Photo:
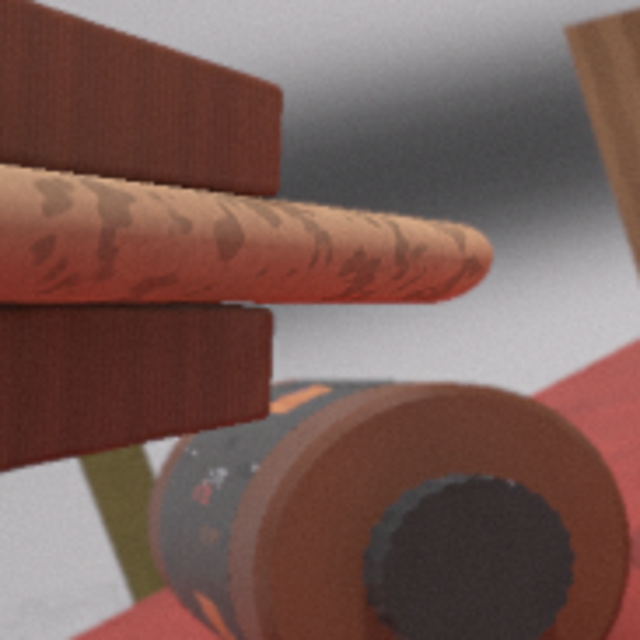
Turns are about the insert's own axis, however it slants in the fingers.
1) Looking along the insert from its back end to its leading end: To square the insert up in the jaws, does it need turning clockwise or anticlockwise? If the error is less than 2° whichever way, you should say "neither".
Clockwise
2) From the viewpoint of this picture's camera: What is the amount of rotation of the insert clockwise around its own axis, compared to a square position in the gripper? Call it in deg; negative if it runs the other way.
-17
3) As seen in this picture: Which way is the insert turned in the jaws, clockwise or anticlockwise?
Anticlockwise
